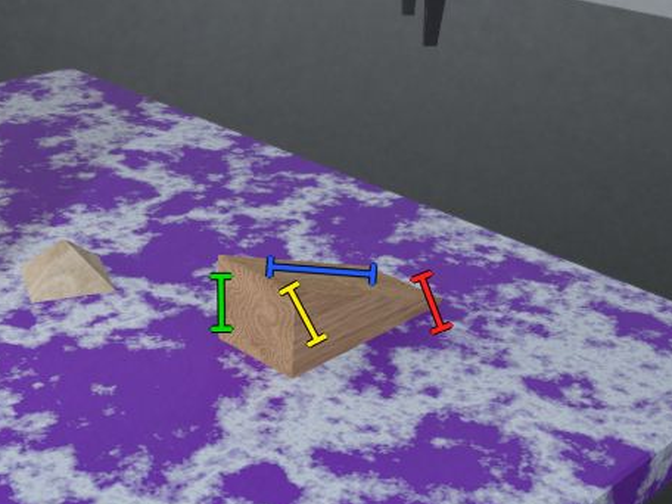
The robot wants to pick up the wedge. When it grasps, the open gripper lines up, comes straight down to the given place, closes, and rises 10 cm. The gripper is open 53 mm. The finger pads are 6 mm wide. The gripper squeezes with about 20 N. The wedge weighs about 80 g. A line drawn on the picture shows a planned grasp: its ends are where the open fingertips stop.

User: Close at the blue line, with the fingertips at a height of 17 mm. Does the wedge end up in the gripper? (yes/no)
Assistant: no
